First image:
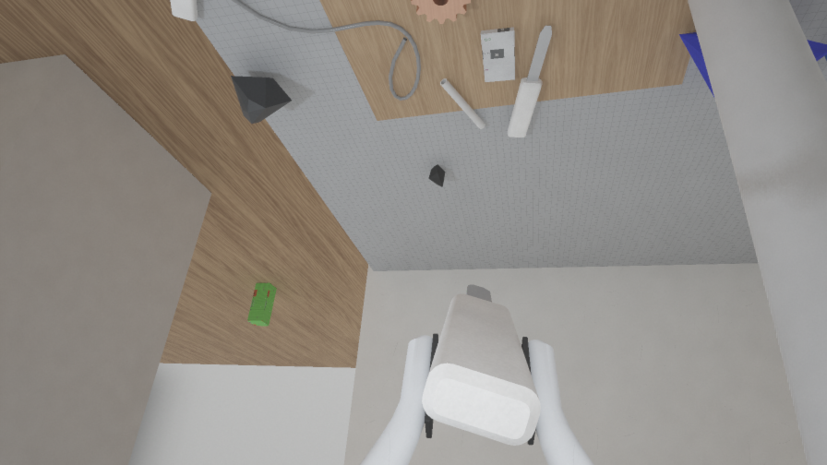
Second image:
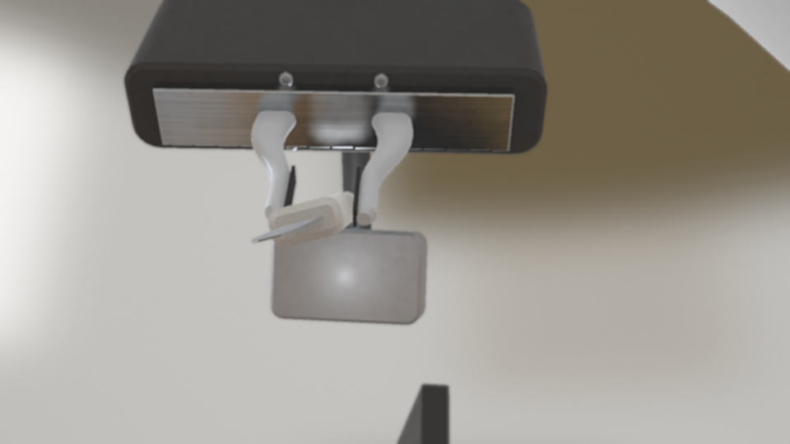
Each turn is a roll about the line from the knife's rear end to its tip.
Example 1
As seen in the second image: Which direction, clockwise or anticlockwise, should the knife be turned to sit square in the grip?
clockwise
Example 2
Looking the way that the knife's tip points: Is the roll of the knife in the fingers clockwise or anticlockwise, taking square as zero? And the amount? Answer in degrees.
clockwise, 15.3 deg
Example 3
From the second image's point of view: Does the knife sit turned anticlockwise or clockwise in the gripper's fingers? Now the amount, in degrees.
anticlockwise, 15.3 deg
